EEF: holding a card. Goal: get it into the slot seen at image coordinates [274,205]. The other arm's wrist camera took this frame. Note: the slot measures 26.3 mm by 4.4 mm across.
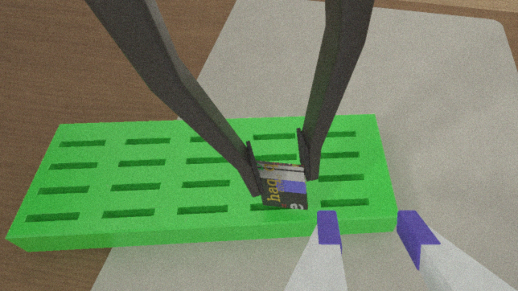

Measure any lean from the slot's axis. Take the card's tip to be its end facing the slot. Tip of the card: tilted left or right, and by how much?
Right by 3°
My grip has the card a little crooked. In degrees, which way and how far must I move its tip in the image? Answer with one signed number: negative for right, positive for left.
3°
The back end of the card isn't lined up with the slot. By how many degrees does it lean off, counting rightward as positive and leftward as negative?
-3°
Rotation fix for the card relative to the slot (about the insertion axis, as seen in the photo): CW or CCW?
CCW
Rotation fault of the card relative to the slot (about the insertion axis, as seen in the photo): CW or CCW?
CW
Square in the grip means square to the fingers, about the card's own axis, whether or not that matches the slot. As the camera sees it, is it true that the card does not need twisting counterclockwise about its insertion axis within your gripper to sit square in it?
No
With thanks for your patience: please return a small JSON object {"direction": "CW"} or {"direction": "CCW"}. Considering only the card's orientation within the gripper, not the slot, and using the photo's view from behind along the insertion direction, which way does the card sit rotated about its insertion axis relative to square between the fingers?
{"direction": "CW"}
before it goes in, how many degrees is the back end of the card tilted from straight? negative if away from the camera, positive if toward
-10°
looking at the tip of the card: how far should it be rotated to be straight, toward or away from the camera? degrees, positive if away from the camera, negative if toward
+10°
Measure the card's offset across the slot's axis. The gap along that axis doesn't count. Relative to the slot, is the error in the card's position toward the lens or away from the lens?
Toward the lens
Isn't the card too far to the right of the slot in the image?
Yes
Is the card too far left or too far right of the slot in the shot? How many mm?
Right, 5.7 mm
